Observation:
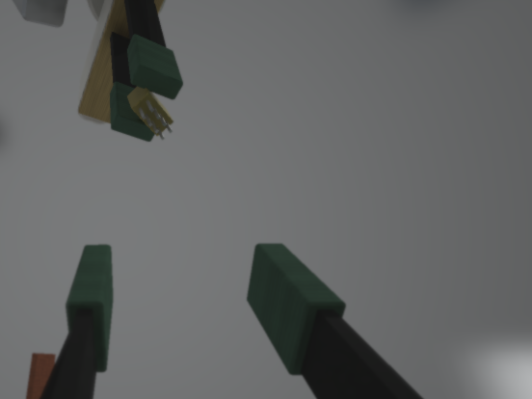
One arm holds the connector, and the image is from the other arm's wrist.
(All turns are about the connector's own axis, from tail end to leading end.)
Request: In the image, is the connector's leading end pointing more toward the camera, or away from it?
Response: Toward
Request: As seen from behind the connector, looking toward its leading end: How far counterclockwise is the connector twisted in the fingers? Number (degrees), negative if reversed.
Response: 25.5
